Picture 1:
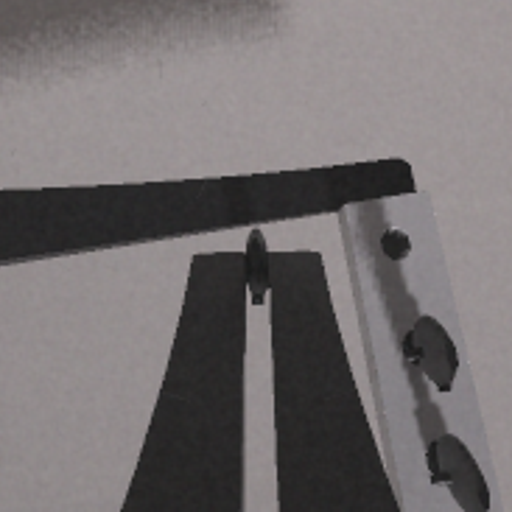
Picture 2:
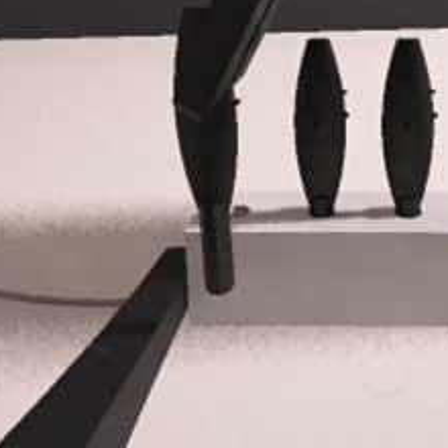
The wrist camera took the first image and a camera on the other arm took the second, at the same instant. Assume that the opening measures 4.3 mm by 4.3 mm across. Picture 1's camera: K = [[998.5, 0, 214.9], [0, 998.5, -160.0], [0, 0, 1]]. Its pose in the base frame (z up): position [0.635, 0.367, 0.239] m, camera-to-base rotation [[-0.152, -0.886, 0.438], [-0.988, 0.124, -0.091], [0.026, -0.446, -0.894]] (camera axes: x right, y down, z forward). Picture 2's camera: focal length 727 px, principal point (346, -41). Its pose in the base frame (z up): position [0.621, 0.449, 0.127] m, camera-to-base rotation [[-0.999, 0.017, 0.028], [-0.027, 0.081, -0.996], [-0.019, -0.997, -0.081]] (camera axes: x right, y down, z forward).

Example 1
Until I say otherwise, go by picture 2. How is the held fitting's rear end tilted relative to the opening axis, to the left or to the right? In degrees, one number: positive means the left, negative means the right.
2
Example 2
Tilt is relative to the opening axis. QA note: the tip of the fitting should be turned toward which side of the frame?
Left
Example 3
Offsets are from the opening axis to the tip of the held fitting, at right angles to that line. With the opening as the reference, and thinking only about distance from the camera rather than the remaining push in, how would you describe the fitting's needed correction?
Further from the camera
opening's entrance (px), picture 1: (395, 244)
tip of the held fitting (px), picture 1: (259, 279)
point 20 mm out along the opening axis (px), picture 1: (413, 234)
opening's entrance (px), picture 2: (236, 211)
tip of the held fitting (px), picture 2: (220, 287)
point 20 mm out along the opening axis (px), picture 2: (231, 94)
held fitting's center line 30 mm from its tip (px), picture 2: (202, 74)
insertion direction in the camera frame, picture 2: [0.01, 0.99, 0.15]
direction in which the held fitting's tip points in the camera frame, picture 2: [0.05, 0.99, 0.15]
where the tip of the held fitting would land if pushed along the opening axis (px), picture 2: (220, 288)
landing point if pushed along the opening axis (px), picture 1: (259, 279)
